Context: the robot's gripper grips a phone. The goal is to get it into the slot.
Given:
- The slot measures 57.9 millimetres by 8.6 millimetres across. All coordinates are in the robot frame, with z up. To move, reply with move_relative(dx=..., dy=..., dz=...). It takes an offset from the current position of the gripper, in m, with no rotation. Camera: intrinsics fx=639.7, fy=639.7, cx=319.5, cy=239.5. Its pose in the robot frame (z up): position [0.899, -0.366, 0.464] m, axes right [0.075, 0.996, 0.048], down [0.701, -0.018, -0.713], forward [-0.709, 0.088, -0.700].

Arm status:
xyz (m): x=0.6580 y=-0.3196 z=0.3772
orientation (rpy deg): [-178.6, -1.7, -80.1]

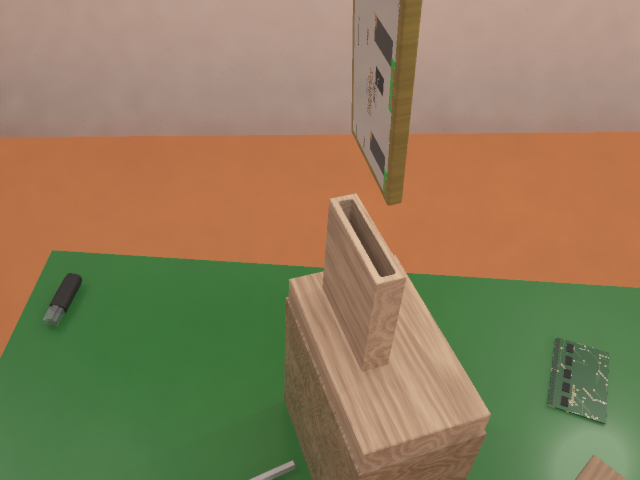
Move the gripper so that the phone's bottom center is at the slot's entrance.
move_relative(dx=0.0204, dy=-0.0047, dz=-0.0285)
